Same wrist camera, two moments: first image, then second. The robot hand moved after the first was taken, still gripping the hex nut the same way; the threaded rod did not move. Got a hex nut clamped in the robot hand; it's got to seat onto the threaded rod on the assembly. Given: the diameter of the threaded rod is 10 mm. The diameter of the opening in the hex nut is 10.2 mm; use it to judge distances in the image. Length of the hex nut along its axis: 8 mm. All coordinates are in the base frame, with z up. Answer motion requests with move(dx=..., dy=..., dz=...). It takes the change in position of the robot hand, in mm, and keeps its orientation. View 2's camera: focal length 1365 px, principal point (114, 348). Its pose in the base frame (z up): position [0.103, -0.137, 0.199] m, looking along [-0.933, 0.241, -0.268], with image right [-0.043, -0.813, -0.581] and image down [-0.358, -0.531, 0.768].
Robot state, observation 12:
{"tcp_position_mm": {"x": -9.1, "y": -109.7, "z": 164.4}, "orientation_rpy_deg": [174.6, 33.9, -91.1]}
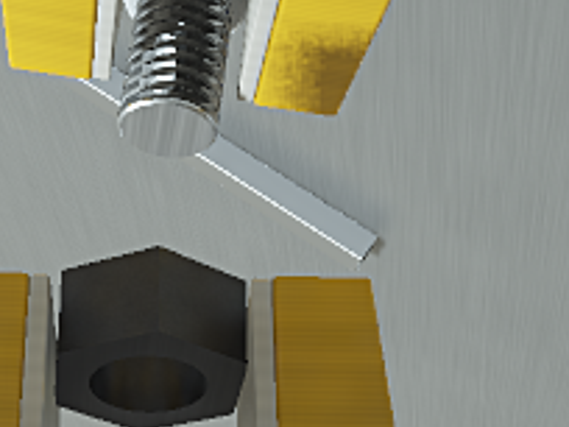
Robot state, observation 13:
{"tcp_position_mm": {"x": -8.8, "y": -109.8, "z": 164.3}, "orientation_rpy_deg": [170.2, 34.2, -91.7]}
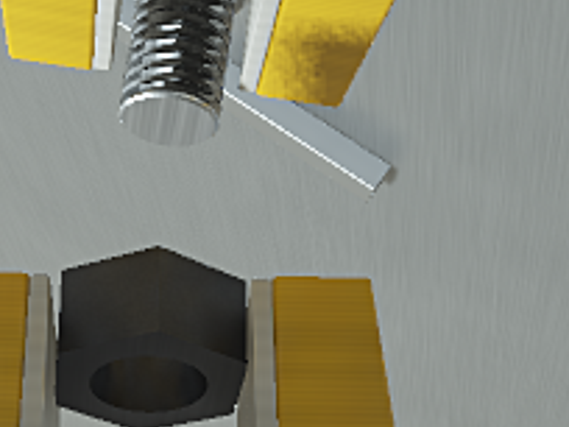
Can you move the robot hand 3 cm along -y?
move(dx=0.0, dy=-30.0, dz=0.0)

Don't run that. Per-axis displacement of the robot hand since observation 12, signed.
{"x": 0.3, "y": -0.1, "z": -0.1}

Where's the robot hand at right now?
{"x": -8.8, "y": -109.8, "z": 164.3}
